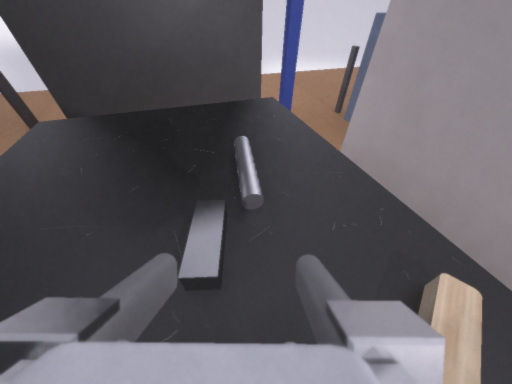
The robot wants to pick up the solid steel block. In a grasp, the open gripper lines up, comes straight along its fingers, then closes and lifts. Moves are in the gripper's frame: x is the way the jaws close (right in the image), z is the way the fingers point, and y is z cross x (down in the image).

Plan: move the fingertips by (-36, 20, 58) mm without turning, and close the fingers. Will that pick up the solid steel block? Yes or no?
Yes

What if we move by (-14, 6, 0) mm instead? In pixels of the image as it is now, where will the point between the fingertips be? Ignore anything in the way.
(208, 285)

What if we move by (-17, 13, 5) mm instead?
(206, 293)
